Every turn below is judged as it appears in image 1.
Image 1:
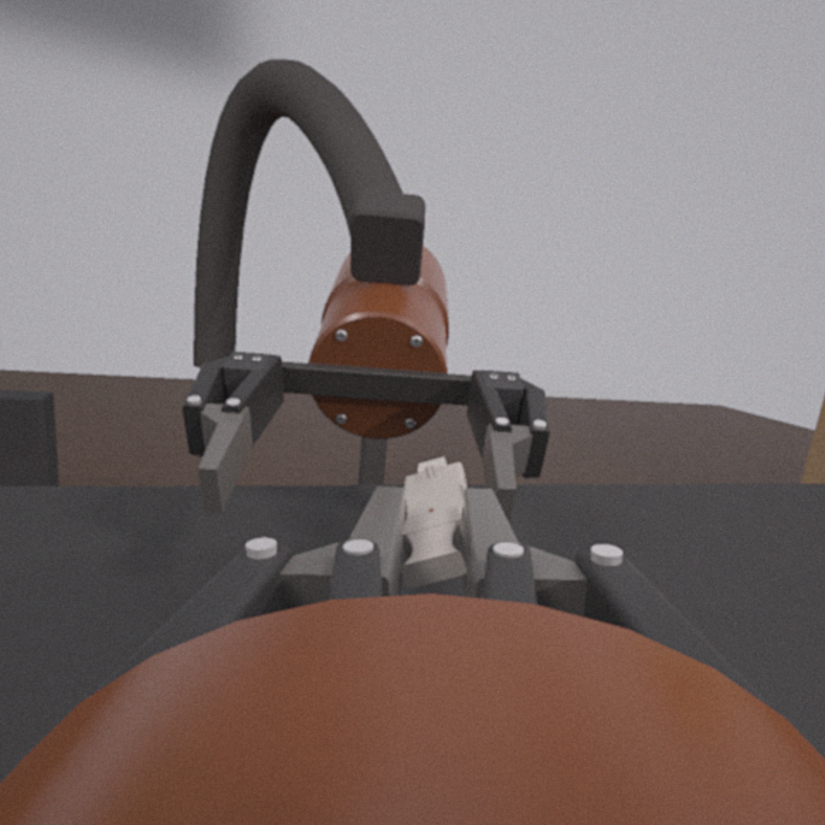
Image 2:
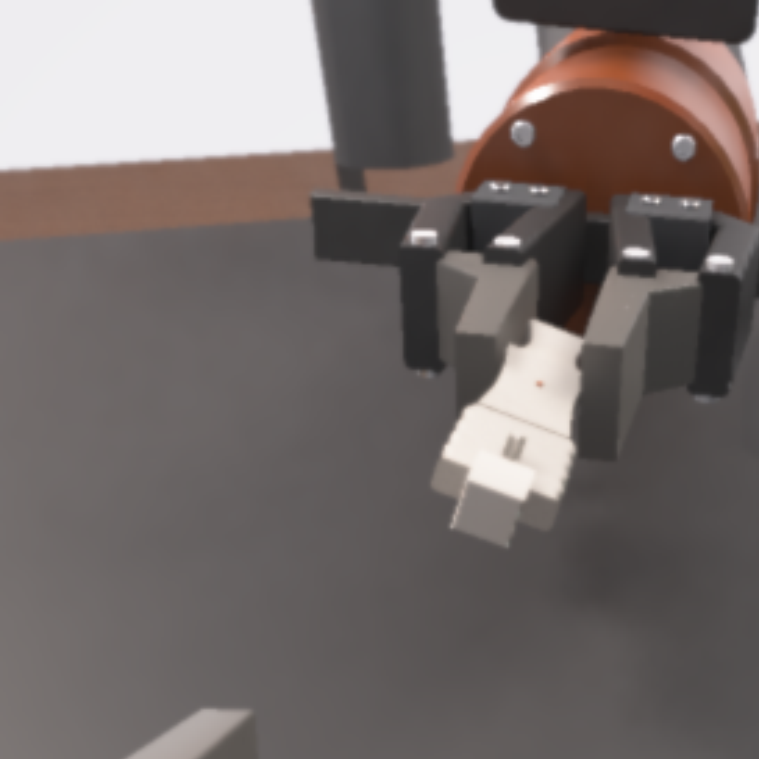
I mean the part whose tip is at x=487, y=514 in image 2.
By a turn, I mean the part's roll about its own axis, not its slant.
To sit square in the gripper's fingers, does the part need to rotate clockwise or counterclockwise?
Clockwise
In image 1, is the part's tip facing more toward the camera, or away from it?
Away
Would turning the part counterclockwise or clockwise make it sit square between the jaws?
Clockwise
